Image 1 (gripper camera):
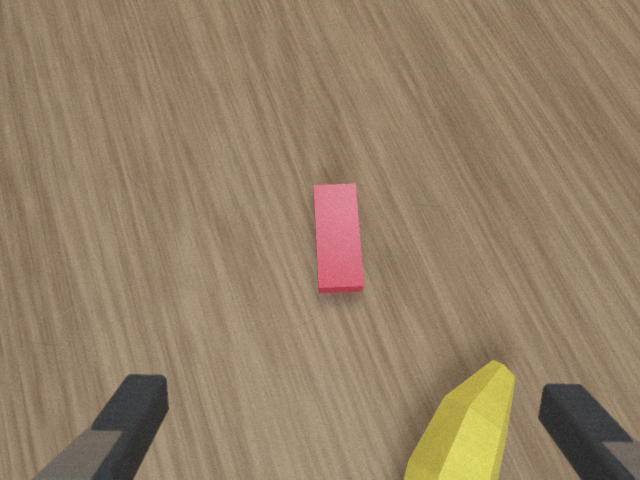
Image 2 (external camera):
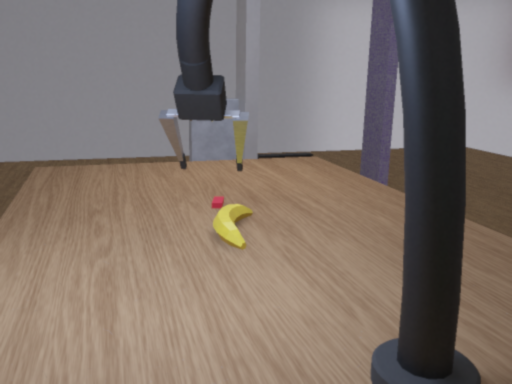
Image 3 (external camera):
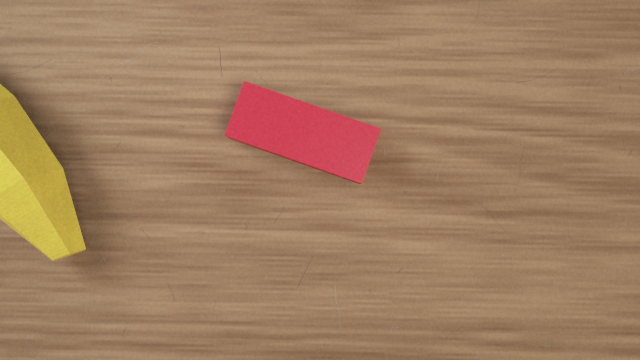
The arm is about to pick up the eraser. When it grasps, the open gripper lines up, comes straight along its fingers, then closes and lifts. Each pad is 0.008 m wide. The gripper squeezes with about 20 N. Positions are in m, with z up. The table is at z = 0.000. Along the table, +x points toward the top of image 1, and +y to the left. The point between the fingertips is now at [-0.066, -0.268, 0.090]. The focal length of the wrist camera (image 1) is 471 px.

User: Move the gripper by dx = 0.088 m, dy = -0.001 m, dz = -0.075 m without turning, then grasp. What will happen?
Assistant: The fingers miss it, and close on air.

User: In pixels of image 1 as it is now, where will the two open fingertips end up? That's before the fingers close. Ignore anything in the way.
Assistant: [238, 198] and [439, 203]

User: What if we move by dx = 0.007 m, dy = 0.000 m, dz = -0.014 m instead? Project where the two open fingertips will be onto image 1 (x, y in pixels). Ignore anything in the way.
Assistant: [185, 370] and [513, 377]

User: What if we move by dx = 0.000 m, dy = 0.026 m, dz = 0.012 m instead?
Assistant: [37, 391] and [450, 401]
